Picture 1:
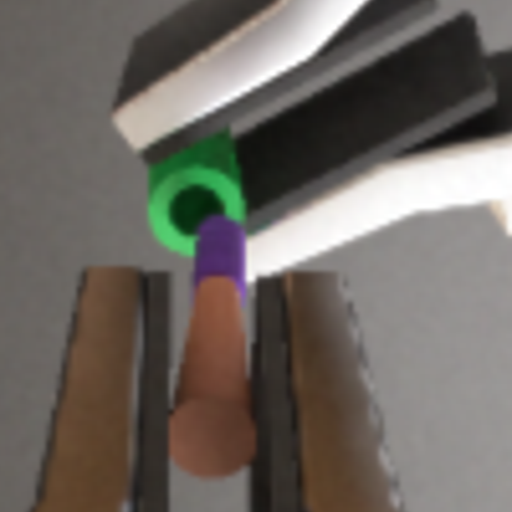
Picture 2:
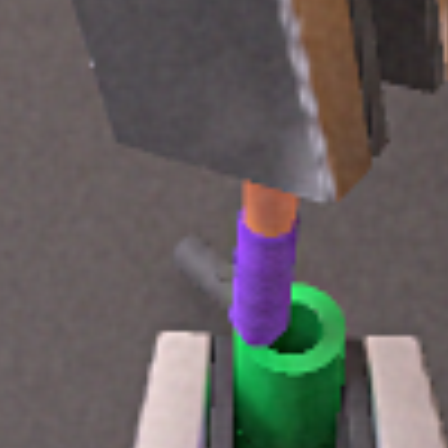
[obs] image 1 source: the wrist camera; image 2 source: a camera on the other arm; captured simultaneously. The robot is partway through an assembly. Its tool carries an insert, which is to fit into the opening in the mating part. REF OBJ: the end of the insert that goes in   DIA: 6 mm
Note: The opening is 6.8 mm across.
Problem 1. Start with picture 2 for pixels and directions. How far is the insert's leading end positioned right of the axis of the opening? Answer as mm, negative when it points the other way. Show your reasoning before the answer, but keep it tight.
Tip at [258, 335], opening at [290, 326]
Gap along the axis ≈ 0.2 mm
Pushed straight in, it lands at [258, 336]
Its miss has a component of 32.3 px left
Scale that way ≈ 9.53 px/mm
Offset = 32.3 / 9.53 = 3.4 mm
Answer: -3.4
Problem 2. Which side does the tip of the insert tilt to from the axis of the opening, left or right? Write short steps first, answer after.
Tip at [258, 335]
10 mm back along its center line: [264, 263]
If it were straight, that would be at [259, 268]
The difference has a component of 4.8 px right
At about 9.99 px/mm, that's 4.8 / 9.99 = 0.5 mm
Its rear end leans asin(0.5 / 10) = 3° that way, so its tip points left
Answer: Left
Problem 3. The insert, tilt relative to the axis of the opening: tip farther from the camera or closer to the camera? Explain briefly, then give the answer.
Tip at [258, 335]
10 mm back along its center line: [264, 263]
If it were straight, that would be at [259, 268]
The difference has a component of 5.4 px farther from the camera
At about 7.73 px/mm, that's 5.4 / 7.73 = 0.7 mm
Its rear end leans asin(0.7 / 10) = 4° that way, so its tip points closer to the camera
Answer: Closer
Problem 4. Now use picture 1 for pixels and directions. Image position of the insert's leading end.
[221, 228]
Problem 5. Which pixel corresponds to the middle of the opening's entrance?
[196, 211]
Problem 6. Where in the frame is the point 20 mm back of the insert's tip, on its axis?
[216, 315]
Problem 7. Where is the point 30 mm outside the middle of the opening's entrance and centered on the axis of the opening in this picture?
[209, 350]
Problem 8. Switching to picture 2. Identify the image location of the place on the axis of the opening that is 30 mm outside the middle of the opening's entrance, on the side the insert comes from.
[301, 108]
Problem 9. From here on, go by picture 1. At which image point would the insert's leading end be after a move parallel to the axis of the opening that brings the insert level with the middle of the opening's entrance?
[221, 227]
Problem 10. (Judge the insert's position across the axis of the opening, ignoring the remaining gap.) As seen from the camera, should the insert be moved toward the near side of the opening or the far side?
near
